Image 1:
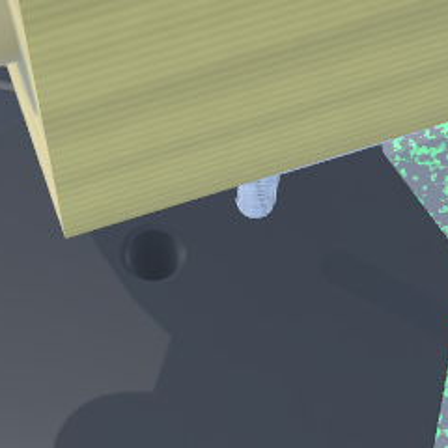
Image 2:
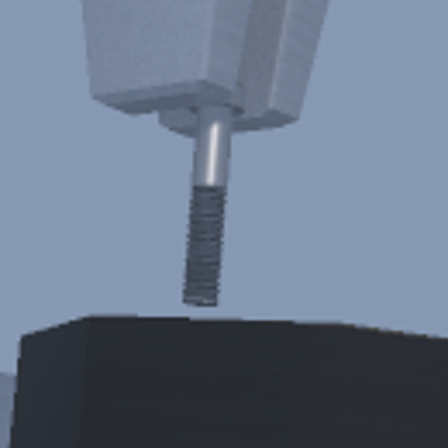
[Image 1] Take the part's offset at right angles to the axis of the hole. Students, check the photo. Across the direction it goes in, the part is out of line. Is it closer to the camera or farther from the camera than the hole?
Farther

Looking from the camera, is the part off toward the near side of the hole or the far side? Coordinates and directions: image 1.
Far side

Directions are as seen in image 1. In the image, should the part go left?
Yes

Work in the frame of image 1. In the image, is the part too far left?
No

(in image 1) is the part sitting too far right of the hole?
yes
